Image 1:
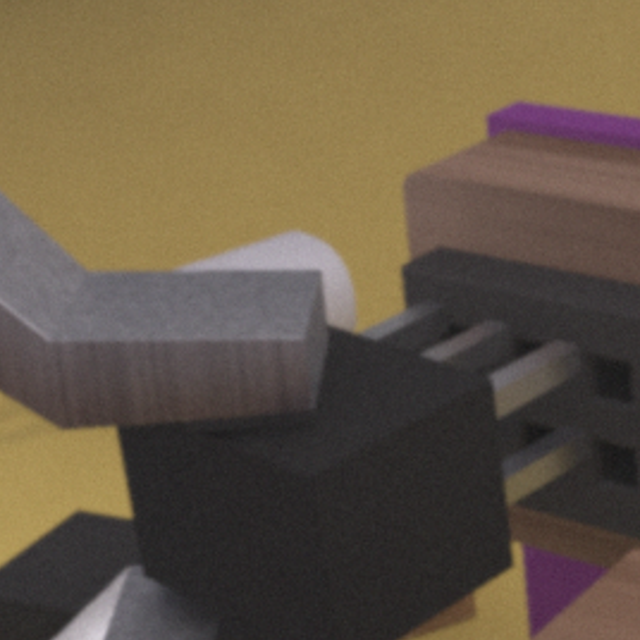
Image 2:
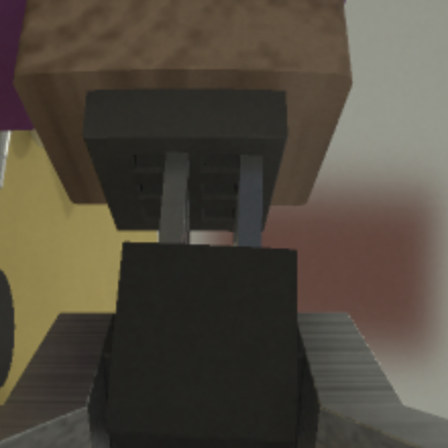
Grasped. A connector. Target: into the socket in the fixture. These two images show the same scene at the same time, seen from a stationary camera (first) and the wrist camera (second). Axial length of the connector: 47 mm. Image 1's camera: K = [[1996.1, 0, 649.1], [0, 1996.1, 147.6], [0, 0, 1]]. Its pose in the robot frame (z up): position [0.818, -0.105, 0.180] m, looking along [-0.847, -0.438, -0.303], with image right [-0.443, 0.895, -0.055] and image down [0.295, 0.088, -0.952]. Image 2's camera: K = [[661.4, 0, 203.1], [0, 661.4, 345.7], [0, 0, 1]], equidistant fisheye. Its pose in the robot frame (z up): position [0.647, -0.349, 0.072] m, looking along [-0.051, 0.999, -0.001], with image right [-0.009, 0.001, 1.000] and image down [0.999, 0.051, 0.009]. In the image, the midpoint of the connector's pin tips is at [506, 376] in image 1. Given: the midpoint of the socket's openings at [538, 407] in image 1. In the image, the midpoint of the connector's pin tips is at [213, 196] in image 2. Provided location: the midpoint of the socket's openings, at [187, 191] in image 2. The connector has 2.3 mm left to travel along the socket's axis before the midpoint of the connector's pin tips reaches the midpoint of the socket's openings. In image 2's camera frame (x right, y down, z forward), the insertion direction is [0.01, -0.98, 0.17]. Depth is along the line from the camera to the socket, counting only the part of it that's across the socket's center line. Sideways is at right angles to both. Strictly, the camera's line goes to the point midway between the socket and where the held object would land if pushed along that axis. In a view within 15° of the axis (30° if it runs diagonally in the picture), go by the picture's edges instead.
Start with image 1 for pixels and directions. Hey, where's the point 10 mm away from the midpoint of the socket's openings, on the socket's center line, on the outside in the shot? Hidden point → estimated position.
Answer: [491, 437]

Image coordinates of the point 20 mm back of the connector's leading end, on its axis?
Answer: [392, 437]

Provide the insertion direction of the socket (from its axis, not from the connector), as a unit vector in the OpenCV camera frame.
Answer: [0.55, -0.28, 0.79]

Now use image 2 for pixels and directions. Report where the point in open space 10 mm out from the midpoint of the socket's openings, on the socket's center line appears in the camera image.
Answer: [186, 242]

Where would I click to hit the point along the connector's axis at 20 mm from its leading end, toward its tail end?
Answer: [208, 299]

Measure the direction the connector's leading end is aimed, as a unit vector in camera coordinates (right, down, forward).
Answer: [0.05, -0.95, 0.30]

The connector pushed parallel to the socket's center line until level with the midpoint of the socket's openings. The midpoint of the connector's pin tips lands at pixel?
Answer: [213, 185]

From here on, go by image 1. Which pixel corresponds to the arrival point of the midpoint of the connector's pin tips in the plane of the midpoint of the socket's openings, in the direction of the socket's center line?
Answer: [516, 370]

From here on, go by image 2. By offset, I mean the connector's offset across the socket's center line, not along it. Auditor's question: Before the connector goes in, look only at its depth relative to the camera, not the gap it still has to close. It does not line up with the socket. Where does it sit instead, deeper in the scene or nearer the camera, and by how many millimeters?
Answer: Nearer the camera, 3.2 mm

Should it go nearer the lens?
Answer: No

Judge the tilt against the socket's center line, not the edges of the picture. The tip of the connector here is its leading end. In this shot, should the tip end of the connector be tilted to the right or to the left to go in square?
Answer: It should be tilted to the left.

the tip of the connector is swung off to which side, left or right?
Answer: right

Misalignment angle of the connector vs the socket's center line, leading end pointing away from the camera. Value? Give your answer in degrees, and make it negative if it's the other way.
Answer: 7

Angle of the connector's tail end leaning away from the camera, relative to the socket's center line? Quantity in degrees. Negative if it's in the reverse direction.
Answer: -7

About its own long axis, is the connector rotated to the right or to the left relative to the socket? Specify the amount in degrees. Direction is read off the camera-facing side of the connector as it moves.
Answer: 0°
